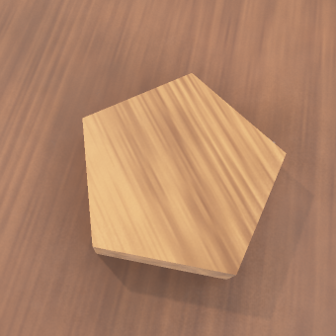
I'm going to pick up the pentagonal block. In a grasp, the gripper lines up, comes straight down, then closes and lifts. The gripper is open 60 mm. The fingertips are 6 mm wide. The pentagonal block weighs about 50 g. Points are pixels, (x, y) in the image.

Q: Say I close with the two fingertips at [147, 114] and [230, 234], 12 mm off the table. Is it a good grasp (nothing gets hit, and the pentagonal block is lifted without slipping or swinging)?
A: No.
